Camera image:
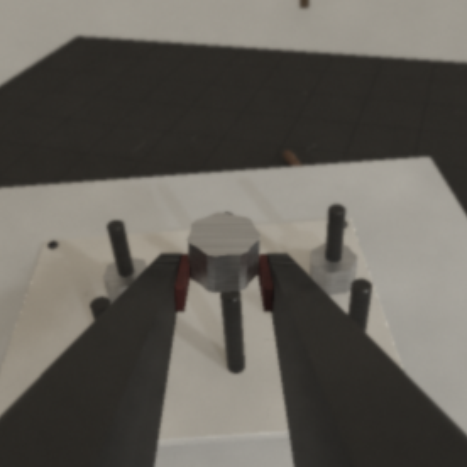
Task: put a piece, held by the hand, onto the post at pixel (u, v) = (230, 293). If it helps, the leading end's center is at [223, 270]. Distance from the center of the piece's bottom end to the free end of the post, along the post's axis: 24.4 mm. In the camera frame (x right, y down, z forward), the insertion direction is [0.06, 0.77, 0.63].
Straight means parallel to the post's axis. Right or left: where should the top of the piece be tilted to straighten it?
left

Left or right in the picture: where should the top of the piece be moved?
Left

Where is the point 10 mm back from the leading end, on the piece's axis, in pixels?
[223, 242]

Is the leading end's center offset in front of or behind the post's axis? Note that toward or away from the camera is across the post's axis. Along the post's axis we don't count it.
In front

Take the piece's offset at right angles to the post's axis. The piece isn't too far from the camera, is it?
No, it isn't.

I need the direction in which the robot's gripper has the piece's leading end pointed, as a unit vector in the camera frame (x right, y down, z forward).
[0.00, 0.78, 0.63]

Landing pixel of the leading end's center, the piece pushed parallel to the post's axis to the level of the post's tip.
[228, 328]
